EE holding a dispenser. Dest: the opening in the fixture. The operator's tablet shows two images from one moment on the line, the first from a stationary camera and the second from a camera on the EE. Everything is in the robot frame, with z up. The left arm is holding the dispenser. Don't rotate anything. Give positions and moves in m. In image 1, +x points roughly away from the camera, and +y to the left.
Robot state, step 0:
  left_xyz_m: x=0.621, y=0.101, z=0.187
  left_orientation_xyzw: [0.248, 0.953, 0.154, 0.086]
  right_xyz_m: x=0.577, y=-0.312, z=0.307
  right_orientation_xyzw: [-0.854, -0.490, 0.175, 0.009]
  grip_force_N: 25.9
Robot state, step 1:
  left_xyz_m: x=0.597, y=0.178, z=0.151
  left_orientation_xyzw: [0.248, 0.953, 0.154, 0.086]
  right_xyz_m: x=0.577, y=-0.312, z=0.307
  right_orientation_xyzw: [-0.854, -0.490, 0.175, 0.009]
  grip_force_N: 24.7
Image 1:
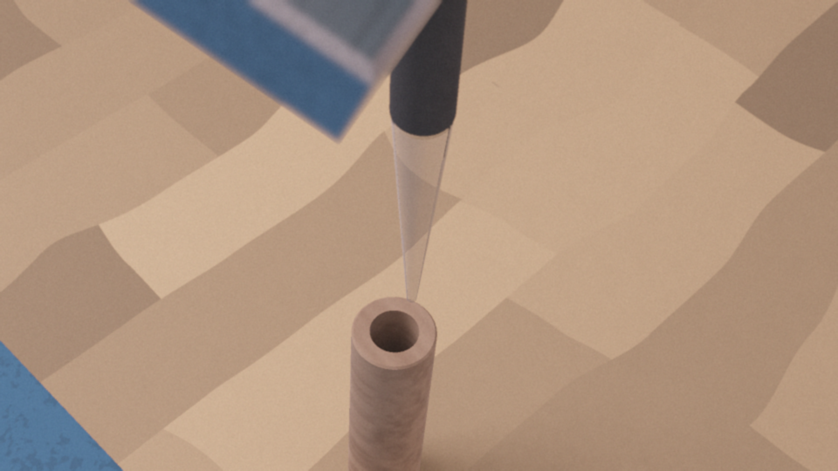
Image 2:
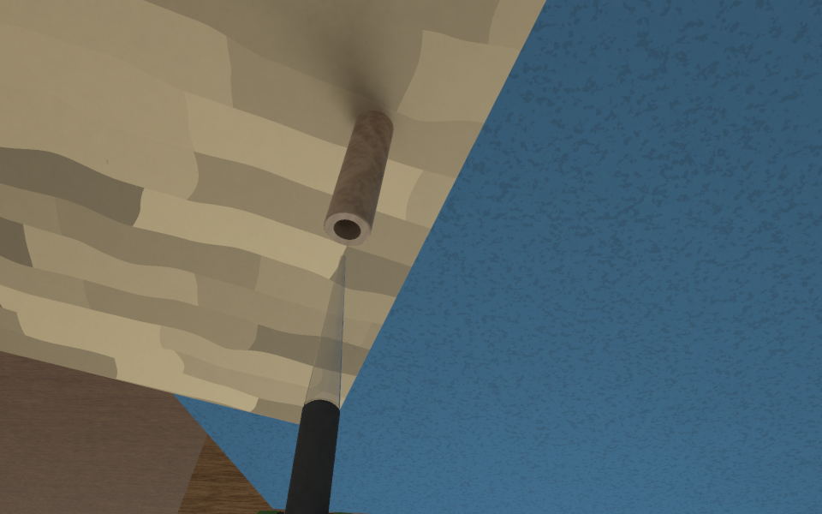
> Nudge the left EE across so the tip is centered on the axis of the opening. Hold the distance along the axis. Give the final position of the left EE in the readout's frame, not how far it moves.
x=0.600, y=0.180, z=0.151

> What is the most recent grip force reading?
24.7 N

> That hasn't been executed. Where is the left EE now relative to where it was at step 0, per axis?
x=-0.024, y=0.077, z=-0.036

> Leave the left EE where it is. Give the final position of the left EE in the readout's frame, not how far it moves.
x=0.597, y=0.178, z=0.151
